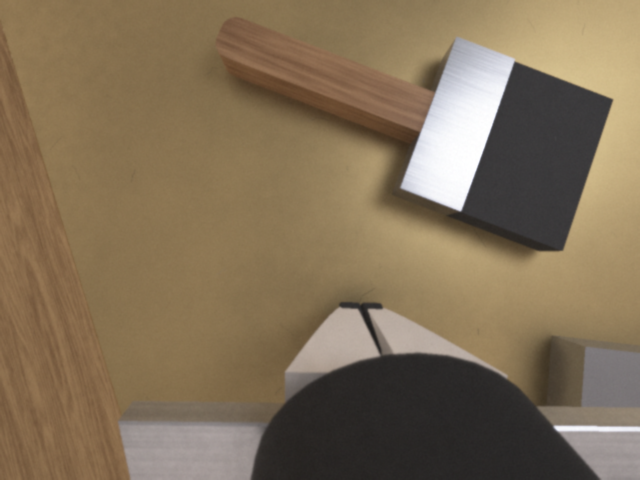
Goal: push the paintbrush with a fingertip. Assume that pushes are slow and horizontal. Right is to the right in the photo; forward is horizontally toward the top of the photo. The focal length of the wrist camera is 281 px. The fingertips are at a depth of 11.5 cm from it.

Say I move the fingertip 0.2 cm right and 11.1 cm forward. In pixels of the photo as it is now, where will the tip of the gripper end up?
(363, 57)

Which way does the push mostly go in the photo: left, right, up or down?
up

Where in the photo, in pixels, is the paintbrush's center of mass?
(443, 127)

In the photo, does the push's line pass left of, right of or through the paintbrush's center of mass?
Left of it

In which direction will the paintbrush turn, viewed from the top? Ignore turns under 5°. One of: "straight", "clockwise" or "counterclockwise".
clockwise
